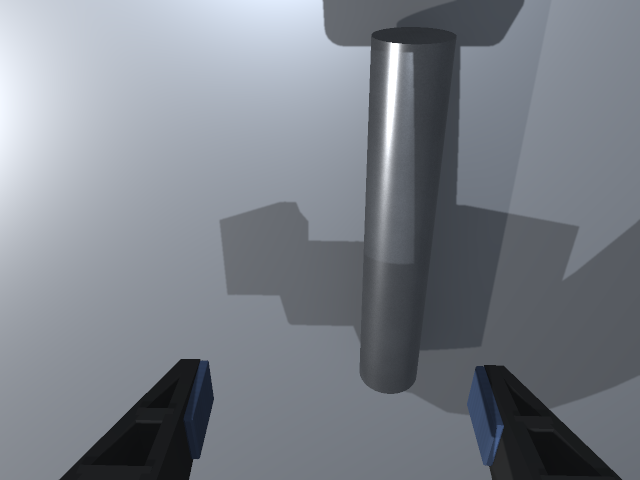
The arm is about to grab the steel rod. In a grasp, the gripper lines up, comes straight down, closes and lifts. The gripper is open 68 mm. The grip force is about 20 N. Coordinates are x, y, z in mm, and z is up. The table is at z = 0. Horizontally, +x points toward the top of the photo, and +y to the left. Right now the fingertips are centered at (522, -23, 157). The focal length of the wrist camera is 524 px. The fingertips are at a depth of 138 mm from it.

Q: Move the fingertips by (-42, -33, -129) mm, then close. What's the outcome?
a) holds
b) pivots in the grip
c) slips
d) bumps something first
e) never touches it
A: c
